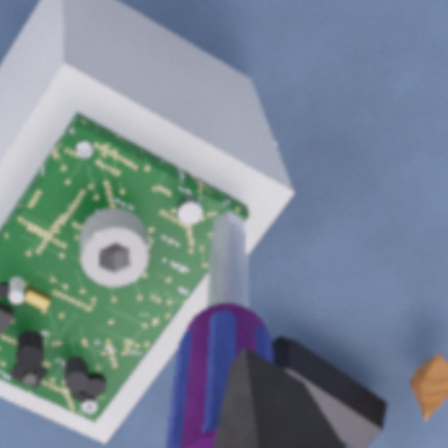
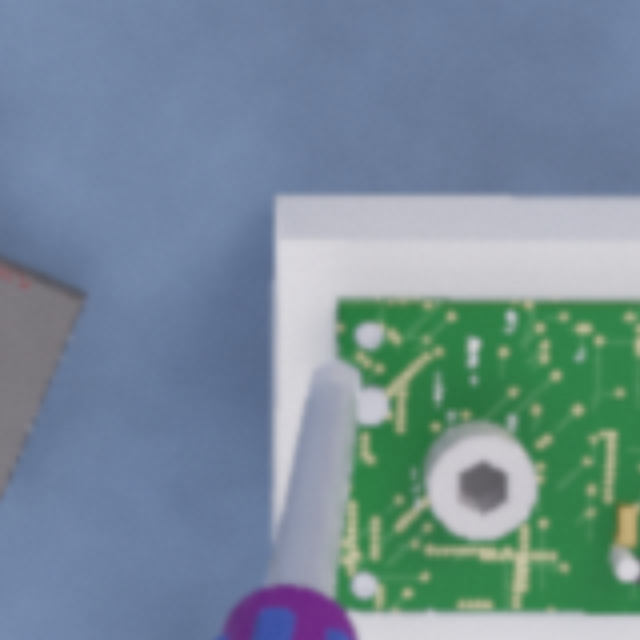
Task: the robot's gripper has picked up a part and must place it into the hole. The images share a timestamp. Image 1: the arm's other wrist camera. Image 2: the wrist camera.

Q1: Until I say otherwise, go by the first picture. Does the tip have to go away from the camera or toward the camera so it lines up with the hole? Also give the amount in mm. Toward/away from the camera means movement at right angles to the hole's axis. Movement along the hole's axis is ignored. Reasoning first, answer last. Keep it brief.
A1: The first picture: tip at (228, 227), hole at (115, 258)
The second picture: tip at (335, 382), hole at (483, 488)
Let g be the gap along the axis, d the offset away from the first picture's camera, and s the offset to the right in the first picture
s ≈ 30.4 mm
In the first picture it looks -5.2 mm out along the axis: 0.51 g + 0.86 d - 0.08 s = -5.2
In the second picture it looks -13.7 mm across the axis (right is positive): 0.97 d - 0.26 s = -13.7
Solving: g = 4.6 mm, d = -6.0 mm
Final answer: Away, 6.0 mm
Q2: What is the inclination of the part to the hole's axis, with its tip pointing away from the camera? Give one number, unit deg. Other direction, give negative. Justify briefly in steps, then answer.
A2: Tip at (228, 227)
50 mm back along its center line: (227, 293)
If it were straight, that would be at (258, 337)
The difference has a component of 44.5 px toward the camera
At about 3.81 px/mm, that's 44.5 / 3.81 = 11.7 mm
Its back end leans asin(11.7 / 50) = 14° that way, so its tip points away from the camera
Final answer: 14
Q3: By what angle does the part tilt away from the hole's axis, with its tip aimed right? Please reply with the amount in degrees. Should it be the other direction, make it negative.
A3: 6
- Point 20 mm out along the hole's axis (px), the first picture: (118, 299)
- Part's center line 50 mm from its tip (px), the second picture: (310, 530)
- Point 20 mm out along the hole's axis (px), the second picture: (498, 519)
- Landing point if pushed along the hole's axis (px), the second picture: (334, 376)
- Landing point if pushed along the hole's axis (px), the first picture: (226, 218)
